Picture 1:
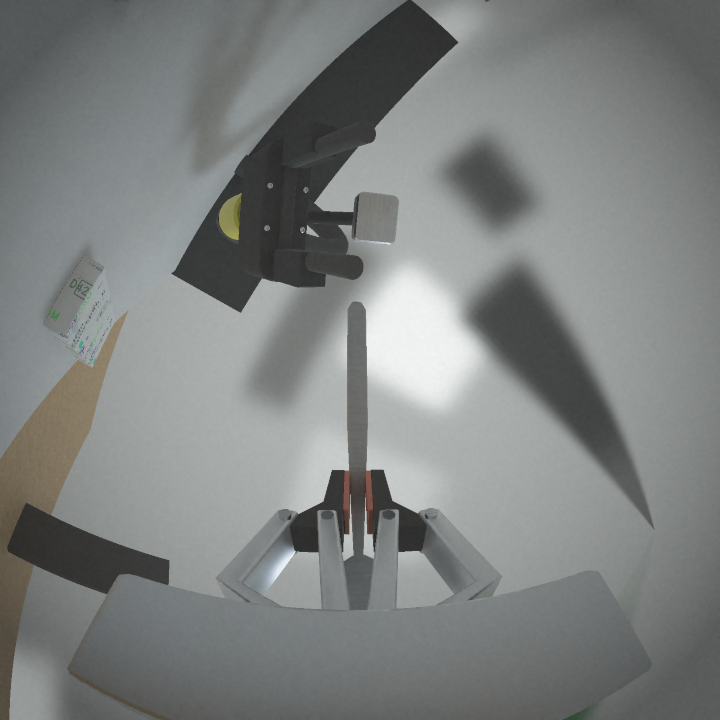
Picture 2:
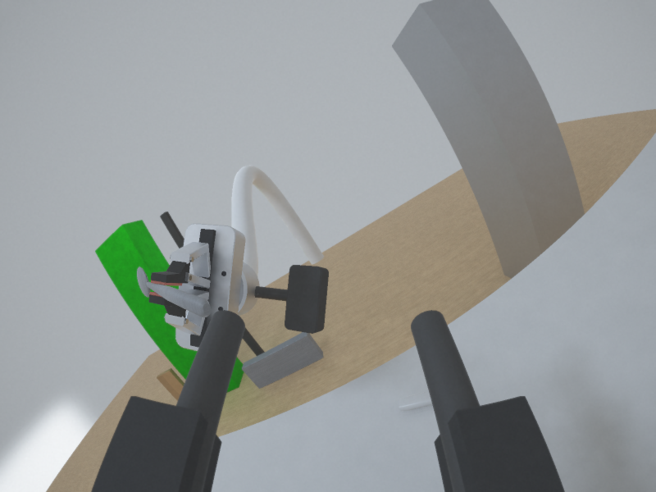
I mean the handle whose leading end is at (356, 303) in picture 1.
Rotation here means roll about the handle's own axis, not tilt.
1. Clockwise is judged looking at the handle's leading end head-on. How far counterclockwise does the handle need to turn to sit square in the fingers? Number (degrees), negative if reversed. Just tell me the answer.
-21

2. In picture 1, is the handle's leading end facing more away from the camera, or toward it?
away
